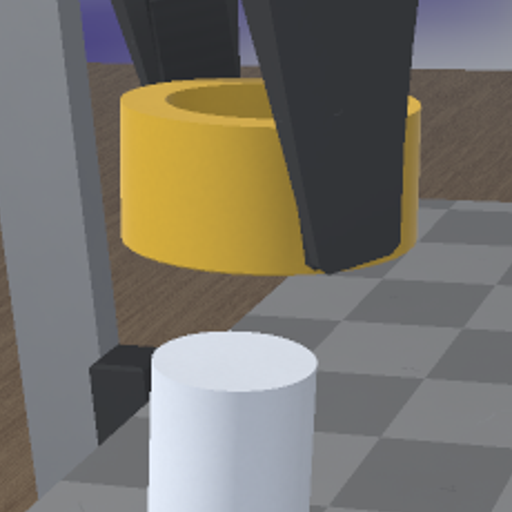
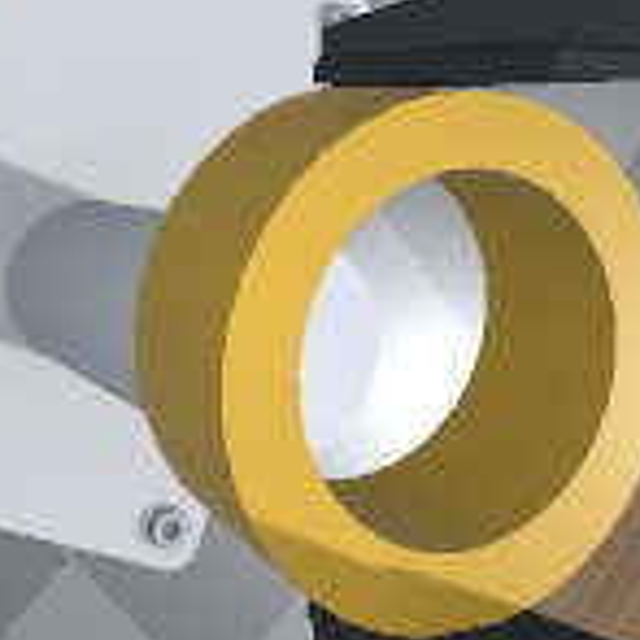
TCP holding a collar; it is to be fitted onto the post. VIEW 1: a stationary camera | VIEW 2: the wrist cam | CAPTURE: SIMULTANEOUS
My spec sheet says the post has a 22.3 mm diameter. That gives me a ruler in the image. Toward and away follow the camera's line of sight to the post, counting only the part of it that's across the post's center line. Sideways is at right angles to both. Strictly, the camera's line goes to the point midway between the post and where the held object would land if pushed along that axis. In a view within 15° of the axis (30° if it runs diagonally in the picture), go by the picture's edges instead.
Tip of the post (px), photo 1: (235, 359)
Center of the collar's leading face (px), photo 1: (270, 237)
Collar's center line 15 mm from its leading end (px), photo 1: (271, 123)
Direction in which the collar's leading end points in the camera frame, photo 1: [-0.04, 0.97, 0.24]
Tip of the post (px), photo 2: (277, 347)
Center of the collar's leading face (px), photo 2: (352, 312)
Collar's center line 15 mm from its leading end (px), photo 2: (446, 348)
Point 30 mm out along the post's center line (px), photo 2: (438, 403)
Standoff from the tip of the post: 19 mm
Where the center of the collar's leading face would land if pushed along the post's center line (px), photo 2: (261, 288)
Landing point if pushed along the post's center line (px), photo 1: (264, 372)
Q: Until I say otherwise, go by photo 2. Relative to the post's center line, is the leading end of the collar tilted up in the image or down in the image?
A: Up
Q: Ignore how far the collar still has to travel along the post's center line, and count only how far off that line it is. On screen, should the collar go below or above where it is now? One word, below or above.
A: below
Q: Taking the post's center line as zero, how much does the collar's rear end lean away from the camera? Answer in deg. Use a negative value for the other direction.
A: 1
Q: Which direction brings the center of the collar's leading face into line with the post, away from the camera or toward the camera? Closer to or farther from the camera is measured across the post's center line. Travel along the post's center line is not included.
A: Away
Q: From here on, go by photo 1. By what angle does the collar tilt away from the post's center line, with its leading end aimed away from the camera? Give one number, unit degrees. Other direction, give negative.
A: -3
